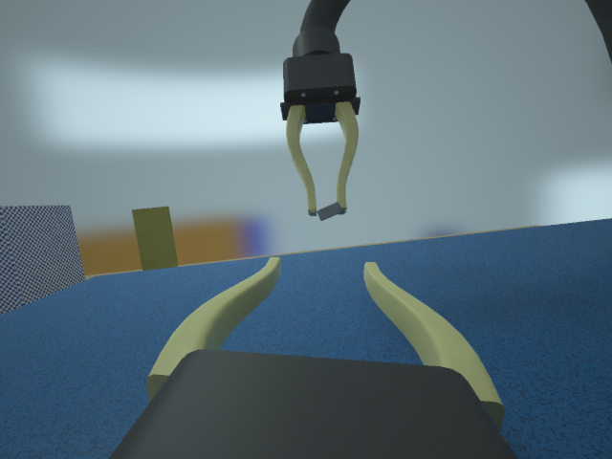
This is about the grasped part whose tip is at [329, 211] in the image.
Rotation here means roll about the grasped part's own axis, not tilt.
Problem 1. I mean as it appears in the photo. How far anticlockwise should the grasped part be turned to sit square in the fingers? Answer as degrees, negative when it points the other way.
-20

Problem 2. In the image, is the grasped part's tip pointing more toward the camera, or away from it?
toward
